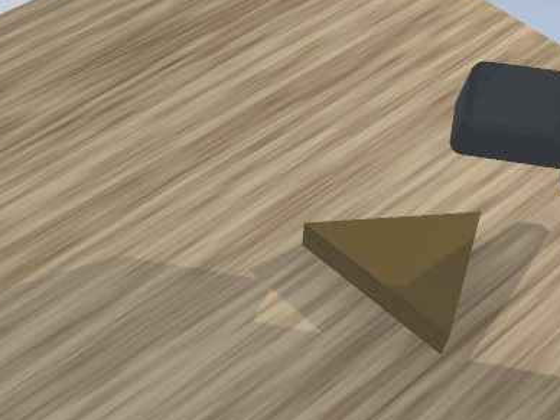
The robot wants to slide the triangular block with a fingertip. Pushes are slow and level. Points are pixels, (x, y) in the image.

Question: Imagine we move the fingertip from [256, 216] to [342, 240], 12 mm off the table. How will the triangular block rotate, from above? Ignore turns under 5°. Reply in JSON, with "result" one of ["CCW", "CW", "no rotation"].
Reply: {"result": "no rotation"}
